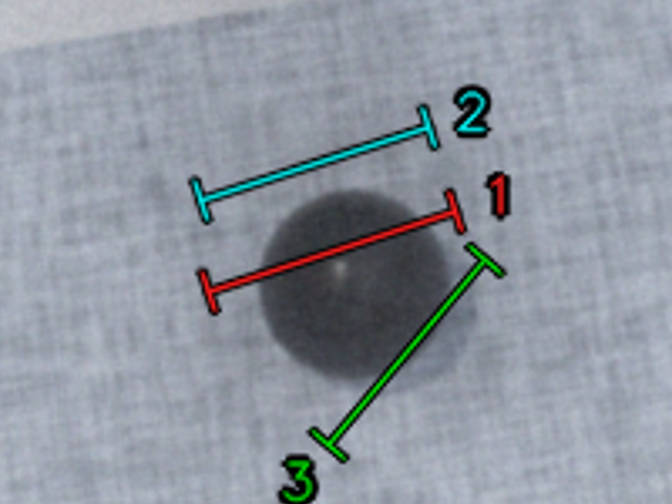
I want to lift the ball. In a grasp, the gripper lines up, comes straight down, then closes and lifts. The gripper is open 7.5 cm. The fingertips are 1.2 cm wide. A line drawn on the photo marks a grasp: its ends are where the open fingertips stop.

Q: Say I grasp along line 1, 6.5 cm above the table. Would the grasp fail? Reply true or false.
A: true
